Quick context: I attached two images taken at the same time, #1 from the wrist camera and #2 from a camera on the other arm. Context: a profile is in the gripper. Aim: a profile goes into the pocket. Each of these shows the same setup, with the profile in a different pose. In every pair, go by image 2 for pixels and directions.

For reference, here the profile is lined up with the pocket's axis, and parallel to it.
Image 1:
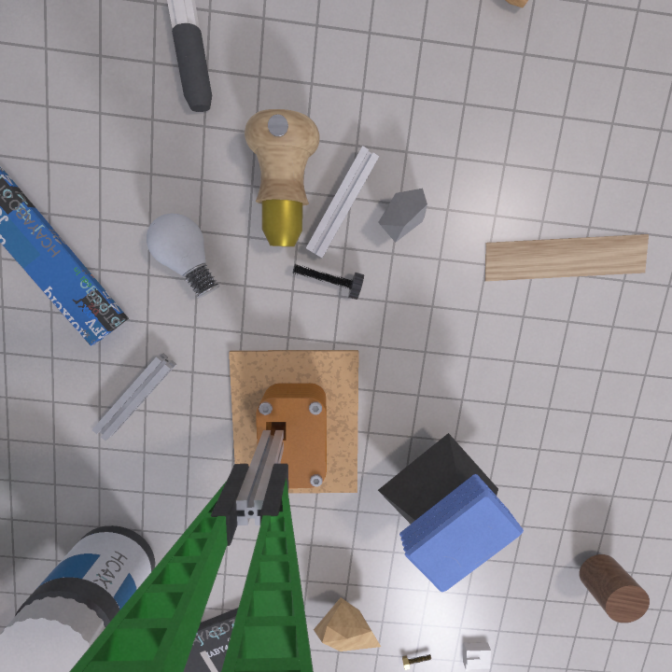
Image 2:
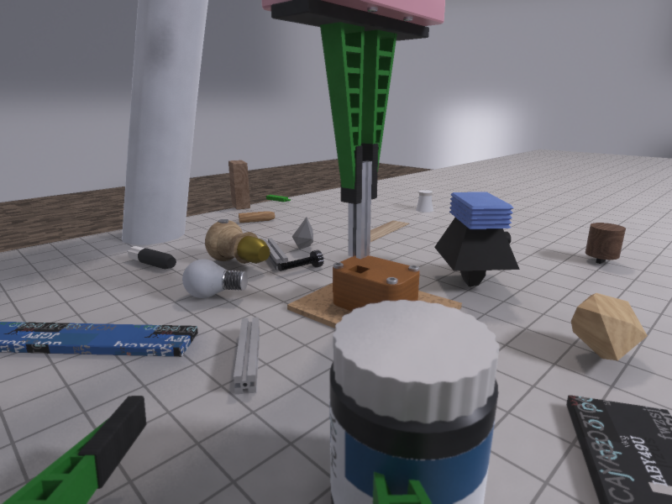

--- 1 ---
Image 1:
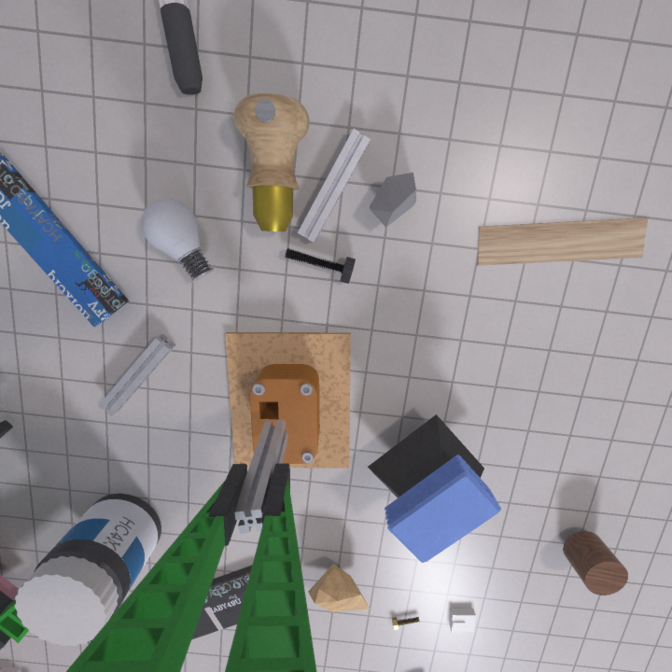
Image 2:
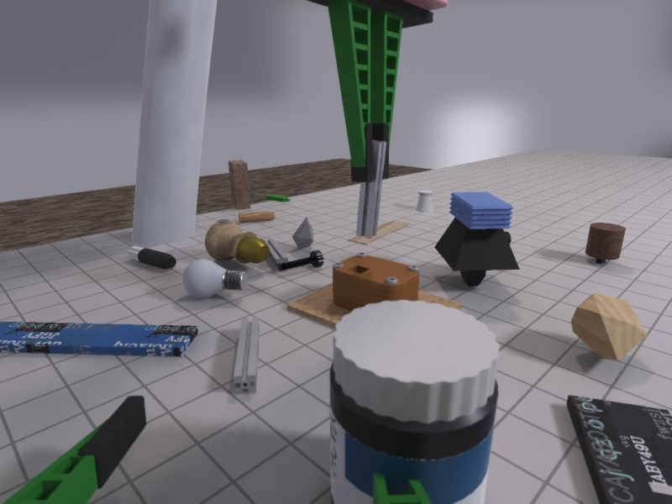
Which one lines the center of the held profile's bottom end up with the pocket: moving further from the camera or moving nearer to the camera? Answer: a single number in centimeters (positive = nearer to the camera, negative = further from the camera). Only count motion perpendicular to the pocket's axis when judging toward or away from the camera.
0.6

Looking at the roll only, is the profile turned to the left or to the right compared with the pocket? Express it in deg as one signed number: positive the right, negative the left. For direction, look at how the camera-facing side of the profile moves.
9.2

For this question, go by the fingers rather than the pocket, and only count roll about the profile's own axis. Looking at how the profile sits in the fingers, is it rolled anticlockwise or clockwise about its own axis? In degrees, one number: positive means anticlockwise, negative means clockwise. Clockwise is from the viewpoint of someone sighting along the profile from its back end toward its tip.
9.5

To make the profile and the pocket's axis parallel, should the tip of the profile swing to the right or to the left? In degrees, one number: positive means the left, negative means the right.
-4.3

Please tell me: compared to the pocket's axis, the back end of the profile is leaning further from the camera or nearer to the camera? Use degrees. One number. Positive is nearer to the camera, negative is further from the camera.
3.1
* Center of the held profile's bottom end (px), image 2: [366, 235]
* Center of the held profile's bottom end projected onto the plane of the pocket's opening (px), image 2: [365, 265]
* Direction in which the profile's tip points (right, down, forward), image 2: [-0.07, 0.92, 0.38]
